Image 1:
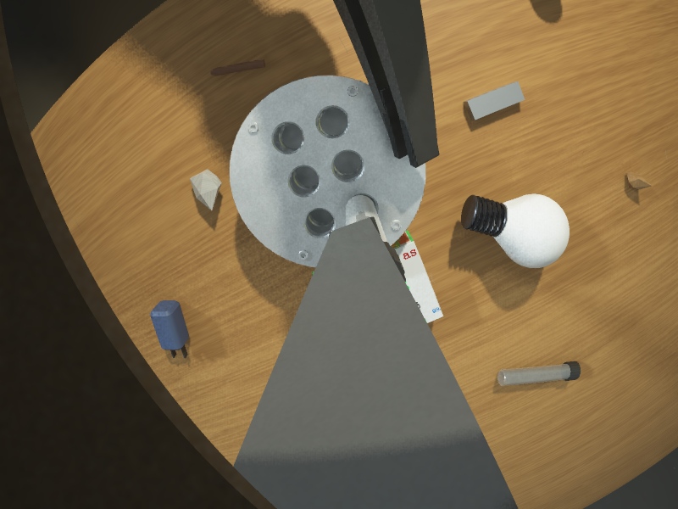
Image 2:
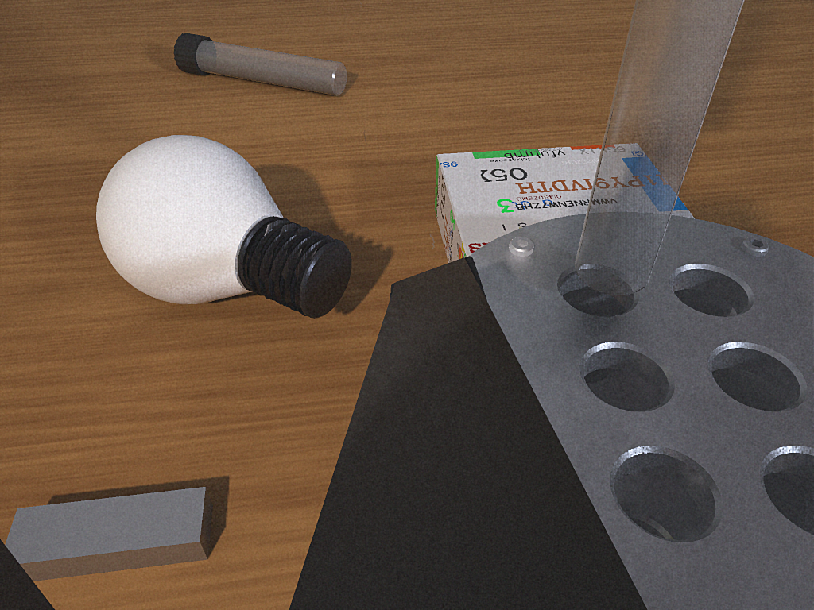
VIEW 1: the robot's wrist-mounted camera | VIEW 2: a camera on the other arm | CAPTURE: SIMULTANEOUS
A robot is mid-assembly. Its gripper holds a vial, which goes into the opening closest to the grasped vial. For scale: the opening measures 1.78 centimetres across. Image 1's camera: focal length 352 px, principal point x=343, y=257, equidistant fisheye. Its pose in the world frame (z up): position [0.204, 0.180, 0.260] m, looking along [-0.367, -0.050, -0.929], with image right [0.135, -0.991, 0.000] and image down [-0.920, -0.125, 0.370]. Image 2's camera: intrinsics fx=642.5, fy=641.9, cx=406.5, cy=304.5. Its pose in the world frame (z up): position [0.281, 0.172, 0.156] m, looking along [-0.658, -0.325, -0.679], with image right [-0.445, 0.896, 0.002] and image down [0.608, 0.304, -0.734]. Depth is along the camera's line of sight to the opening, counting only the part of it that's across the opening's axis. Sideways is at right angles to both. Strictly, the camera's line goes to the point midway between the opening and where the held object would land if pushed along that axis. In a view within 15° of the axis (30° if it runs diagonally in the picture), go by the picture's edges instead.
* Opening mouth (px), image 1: x=362, y=209
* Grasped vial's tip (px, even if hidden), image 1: x=360, y=209
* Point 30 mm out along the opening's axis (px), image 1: x=365, y=222
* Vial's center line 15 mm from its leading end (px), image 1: x=361, y=215
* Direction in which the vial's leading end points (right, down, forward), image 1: [0.00, -0.37, 0.93]
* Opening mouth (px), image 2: x=597, y=289
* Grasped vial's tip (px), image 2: x=610, y=273
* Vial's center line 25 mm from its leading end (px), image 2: x=636, y=181
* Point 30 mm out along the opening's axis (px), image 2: x=626, y=183
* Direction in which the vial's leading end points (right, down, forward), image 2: [0.00, 0.73, 0.68]
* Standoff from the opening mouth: 6.8 mm
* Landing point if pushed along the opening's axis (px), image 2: x=604, y=295
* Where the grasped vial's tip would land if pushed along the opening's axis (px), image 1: x=359, y=206

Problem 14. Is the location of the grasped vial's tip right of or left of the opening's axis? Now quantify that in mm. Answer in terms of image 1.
1.8 mm left

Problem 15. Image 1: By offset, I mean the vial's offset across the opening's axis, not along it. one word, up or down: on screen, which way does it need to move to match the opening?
down

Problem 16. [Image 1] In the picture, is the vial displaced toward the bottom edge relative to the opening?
No

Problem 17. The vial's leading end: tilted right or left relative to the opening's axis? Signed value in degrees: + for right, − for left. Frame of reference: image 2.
0

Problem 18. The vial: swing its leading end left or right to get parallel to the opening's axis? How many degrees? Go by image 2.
0°
